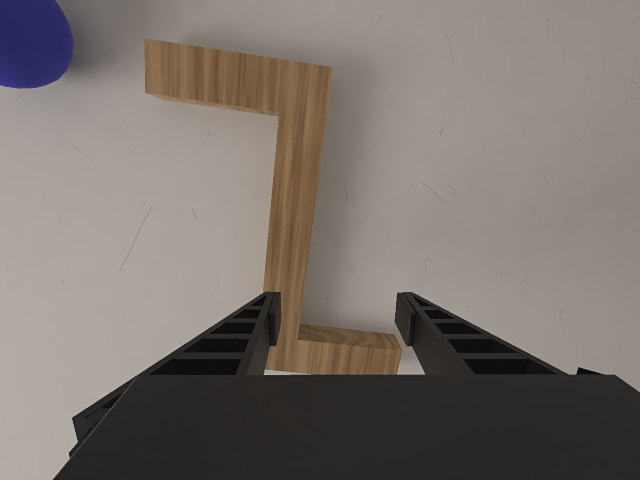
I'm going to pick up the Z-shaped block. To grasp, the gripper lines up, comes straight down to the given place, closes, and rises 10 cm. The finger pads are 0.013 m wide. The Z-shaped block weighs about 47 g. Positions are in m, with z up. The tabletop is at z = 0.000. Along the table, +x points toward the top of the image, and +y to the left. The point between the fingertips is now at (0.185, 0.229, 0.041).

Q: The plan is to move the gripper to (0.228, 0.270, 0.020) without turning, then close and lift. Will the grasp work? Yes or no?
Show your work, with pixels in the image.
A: Open fingertips: (188, 194) and (295, 195)
Their height above the table: 0.020 m
Way in: clear.
Between the pads: nothing. They close 0.004 m short of it.
Answer: No
